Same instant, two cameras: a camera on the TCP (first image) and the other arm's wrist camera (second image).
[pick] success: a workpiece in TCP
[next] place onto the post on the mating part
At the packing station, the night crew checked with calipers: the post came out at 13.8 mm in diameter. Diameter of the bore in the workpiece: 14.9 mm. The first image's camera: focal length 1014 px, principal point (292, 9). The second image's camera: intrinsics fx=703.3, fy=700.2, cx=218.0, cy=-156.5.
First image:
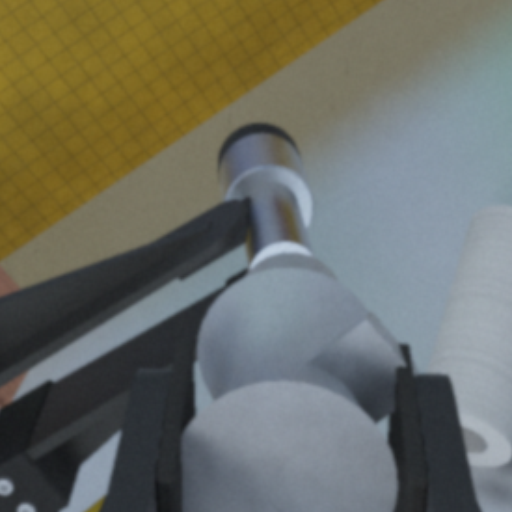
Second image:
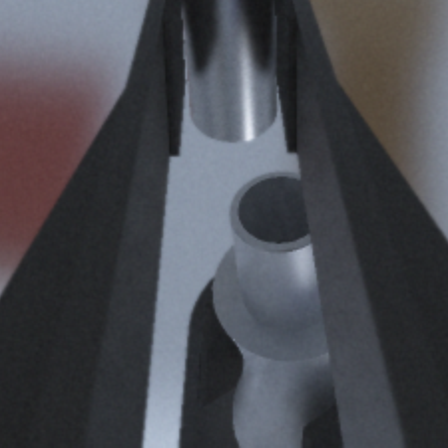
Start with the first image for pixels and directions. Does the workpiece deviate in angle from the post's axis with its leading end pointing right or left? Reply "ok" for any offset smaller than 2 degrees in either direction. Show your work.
Leading end at (290, 300)
30 mm back along its center line: (286, 398)
If it were straight, that would be at (313, 399)
The difference has a component of 25.6 px left
At about 7.01 px/mm, that's 25.6 / 7.01 = 3.7 mm
Its tail end leans asin(3.7 / 30) = 7° that way, so its leading end points right
Final answer: Right
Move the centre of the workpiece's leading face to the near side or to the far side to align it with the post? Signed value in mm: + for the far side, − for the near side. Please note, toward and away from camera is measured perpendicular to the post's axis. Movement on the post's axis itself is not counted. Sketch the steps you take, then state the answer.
The first image: leading end at (290, 300), post at (283, 274)
The second image: leading end at (279, 208), post at (233, 108)
Let g be the gap along the axis, d the offset away from the first image's camera, and s the offset to the right in the first image
s ≈ 0.2 mm
In the first image it looks 4.5 mm out along the axis: 0.44 g + 0.9 d = 4.5
In the second image it looks 16.8 mm out along the axis: 0.73 g + 0.26 d - 0.63 s = 16.8
Solving: g = 25.9 mm, d = -7.7 mm
Final answer: +7.7
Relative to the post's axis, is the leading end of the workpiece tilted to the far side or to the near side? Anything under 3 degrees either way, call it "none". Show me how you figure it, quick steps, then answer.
If it were straight, the workpiece would be seen about 28° from end-on
It's seen about 27° from end-on
Its tail end leans 28 - 27 = 1° to the near side, so its leading end points to the far side
Final answer: none
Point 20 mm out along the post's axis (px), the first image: (294, 324)
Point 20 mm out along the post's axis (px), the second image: (238, 200)
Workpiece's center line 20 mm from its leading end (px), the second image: (290, 294)
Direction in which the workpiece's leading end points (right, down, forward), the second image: [-0.12, -0.95, -0.29]
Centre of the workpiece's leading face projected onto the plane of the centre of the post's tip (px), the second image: (278, 92)
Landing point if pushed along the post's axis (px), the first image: (276, 237)
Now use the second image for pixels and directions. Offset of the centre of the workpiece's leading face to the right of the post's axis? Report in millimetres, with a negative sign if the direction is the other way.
+7.1
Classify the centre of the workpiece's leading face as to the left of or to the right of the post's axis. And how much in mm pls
7.1 mm right
